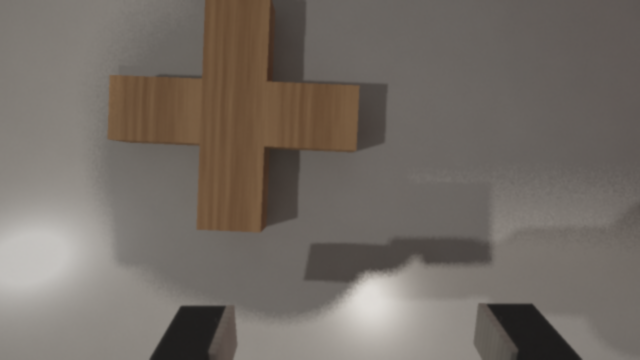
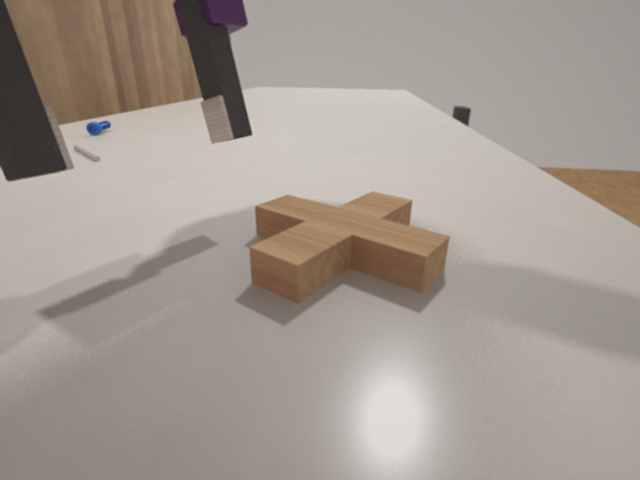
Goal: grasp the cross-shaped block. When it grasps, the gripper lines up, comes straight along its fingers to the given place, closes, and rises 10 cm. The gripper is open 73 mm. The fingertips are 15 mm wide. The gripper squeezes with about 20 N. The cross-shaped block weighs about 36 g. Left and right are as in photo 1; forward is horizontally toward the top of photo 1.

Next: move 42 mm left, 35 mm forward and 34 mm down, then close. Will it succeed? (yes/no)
yes

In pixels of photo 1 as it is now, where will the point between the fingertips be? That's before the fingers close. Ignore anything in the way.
(239, 201)

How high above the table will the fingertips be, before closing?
10 mm

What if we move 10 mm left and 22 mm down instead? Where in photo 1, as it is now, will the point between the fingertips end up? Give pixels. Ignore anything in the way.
(321, 300)
